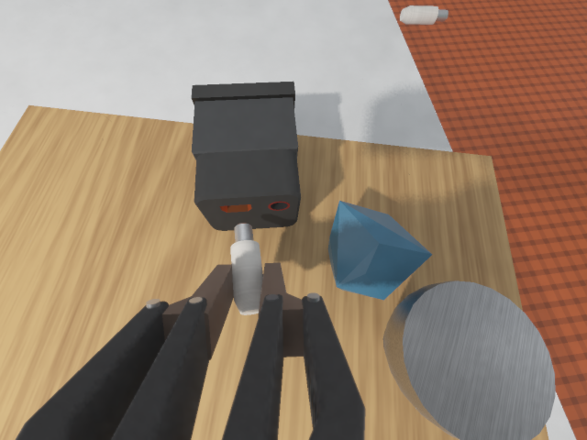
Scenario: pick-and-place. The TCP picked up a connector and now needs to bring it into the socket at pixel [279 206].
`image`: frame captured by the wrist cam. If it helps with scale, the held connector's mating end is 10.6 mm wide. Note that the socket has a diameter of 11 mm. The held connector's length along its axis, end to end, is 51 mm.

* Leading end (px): (243, 225)
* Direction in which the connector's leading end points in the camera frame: [-0.17, -0.85, 0.50]
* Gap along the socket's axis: 12 mm
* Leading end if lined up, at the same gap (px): (280, 224)
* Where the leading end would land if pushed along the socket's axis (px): (242, 207)
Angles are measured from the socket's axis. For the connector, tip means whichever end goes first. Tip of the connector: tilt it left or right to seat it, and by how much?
Right by 5°
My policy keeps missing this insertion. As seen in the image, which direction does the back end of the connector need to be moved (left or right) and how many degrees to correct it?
Left, 5 degrees
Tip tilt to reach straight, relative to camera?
9° toward the camera.
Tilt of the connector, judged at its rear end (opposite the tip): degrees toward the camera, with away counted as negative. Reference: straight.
9°
